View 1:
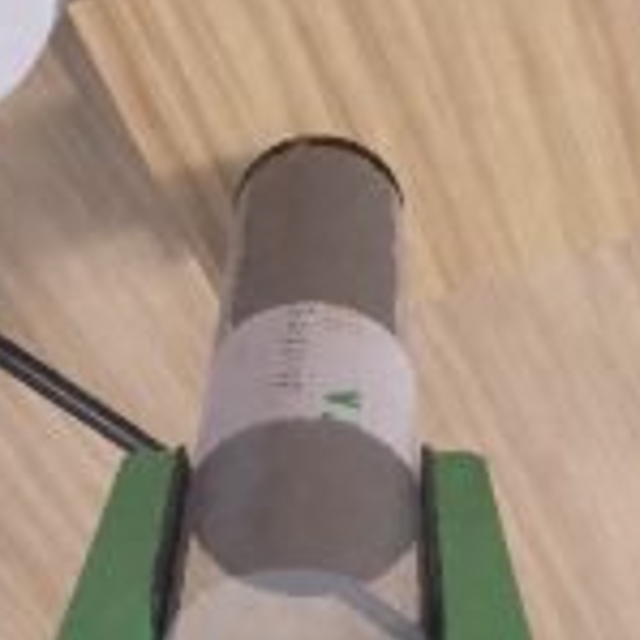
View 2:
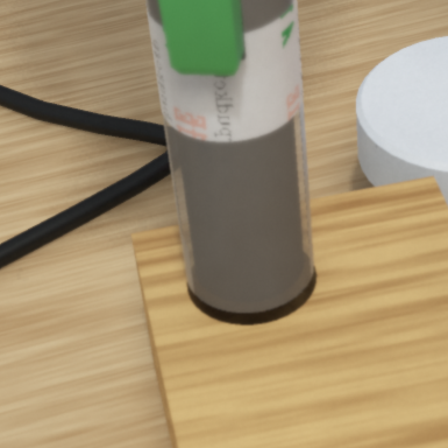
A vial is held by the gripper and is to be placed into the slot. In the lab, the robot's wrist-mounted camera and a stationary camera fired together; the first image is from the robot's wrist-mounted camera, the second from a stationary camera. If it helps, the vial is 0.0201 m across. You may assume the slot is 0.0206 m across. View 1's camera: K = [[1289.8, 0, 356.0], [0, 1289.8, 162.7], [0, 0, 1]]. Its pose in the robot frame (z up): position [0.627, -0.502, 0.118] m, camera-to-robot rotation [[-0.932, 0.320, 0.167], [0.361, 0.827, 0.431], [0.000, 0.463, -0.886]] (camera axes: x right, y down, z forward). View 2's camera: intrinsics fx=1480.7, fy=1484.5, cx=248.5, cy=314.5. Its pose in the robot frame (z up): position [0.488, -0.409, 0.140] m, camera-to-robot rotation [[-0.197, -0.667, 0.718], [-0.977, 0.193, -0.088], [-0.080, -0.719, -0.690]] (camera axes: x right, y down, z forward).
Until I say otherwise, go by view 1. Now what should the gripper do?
It's lined up and straight, so guide it straight in.
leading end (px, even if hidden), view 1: (319,217)
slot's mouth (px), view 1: (319,210)
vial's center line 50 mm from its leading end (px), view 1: (304,509)
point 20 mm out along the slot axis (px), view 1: (314,303)
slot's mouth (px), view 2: (251,279)
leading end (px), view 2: (250,272)
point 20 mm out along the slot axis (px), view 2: (241,180)
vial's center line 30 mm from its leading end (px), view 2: (233,117)
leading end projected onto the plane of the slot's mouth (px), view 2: (251,280)
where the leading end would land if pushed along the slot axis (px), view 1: (320,211)
